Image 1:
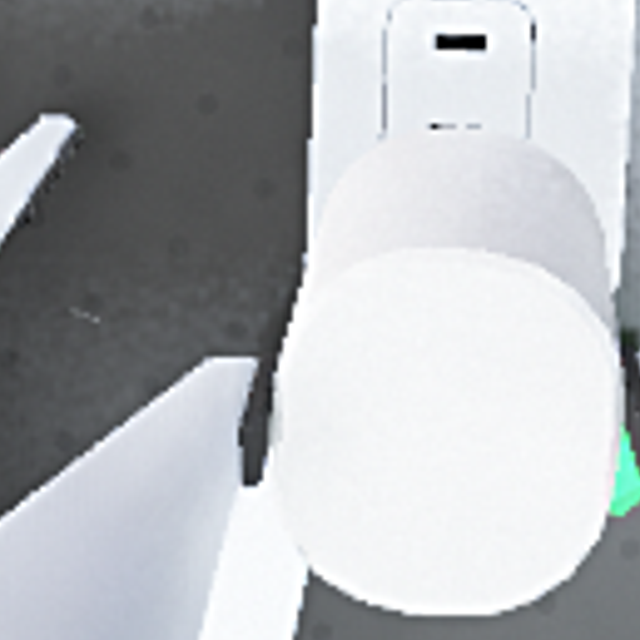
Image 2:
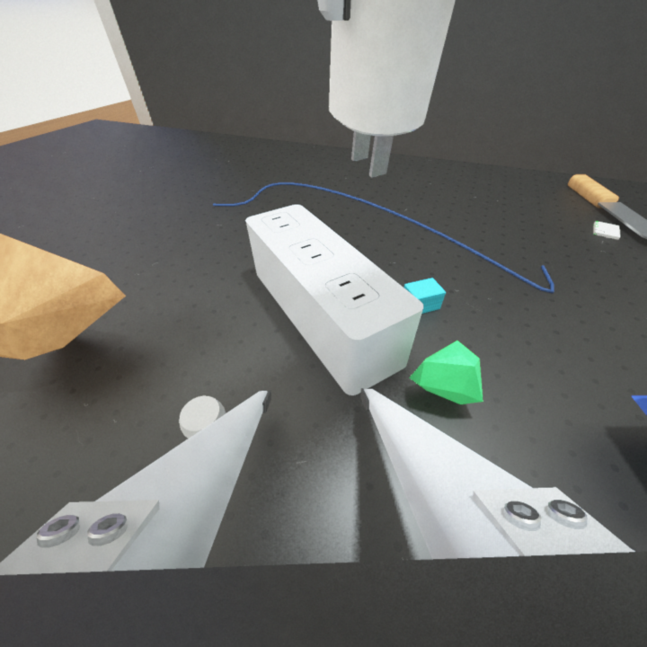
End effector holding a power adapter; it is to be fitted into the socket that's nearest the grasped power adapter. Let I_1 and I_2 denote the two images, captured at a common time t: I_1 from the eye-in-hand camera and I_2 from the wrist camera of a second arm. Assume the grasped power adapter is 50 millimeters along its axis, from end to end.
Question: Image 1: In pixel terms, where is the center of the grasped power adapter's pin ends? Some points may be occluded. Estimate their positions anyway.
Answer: [461, 221]

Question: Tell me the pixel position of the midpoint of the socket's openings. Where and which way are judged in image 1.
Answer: [457, 87]

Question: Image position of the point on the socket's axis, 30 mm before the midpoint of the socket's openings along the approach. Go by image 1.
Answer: [461, 122]

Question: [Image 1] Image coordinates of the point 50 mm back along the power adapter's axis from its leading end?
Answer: [445, 439]

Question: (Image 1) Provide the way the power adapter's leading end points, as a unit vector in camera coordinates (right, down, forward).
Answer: [0.01, -0.20, 0.98]

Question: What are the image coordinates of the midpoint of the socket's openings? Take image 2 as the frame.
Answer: [351, 290]

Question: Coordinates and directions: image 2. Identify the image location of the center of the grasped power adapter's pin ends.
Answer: [368, 167]

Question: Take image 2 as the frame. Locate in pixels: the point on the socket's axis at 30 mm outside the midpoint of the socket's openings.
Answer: [355, 238]

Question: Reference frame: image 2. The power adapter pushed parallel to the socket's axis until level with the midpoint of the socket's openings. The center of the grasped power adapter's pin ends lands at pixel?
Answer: [357, 295]

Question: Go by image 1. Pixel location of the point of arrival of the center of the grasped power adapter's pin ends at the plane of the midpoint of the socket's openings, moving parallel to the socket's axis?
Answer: [454, 126]

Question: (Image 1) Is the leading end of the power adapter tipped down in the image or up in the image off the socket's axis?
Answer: up

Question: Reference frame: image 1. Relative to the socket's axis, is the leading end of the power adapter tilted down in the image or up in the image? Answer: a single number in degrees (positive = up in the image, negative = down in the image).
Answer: 7.7

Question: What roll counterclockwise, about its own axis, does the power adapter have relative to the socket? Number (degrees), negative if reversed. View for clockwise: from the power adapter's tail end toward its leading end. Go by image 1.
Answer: -4.3

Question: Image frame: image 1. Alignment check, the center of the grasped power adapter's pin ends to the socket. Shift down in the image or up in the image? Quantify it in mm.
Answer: up, 5 mm

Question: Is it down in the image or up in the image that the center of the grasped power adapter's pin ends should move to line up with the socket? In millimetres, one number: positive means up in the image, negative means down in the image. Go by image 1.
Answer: 5

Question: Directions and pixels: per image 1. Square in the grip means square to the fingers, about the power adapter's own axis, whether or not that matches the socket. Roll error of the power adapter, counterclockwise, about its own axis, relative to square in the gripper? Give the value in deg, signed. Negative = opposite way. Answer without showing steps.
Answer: -7.7
